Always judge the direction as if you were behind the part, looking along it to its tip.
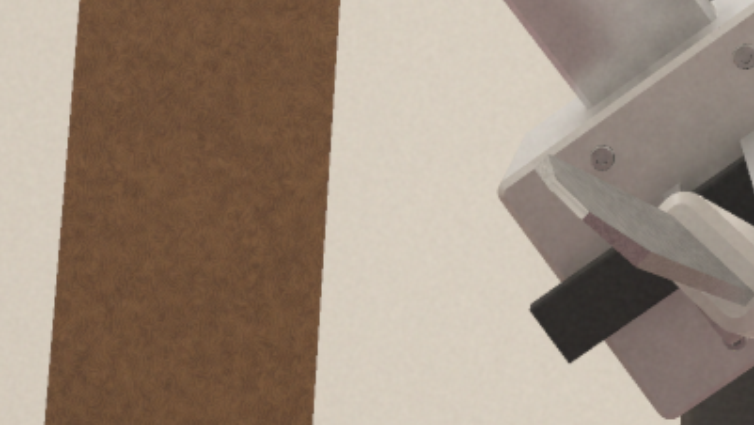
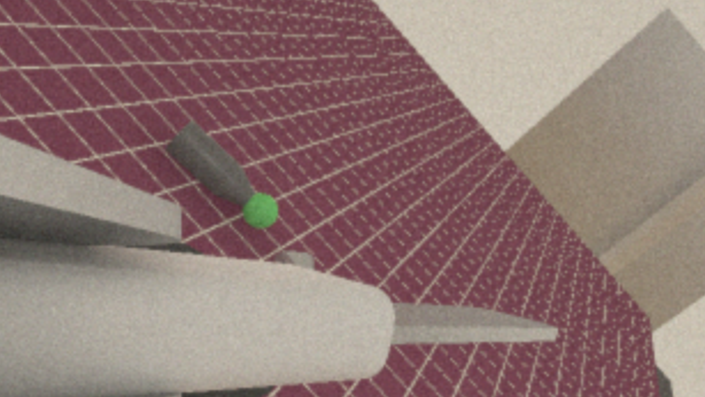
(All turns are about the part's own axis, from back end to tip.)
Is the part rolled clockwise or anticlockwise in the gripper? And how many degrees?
13° clockwise
